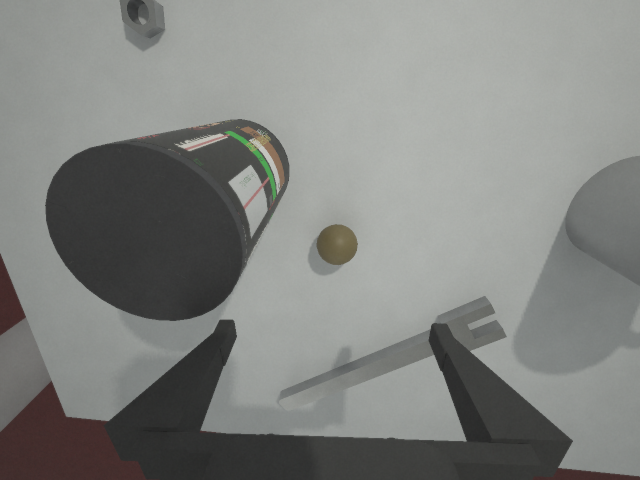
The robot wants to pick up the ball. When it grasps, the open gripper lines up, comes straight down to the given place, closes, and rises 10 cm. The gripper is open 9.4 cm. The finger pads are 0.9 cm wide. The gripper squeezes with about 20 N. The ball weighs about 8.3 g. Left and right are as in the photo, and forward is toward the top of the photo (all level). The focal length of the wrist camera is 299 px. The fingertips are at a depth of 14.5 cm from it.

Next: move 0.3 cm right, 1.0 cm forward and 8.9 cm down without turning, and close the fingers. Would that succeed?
Yes.

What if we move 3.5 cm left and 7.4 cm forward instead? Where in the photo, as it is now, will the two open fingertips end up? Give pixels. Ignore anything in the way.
[124, 177] and [366, 176]

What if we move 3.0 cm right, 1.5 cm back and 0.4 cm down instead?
[298, 346] and [481, 350]

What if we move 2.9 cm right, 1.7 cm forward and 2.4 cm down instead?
[299, 273] and [477, 275]

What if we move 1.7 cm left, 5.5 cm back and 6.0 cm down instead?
[246, 328] and [371, 331]

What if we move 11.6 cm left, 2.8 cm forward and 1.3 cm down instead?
[9, 260] and [192, 262]

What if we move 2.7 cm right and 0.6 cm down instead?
[291, 321] and [480, 324]

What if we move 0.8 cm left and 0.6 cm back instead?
[221, 337] and [410, 341]

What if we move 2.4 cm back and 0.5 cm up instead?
[238, 372] and [425, 376]
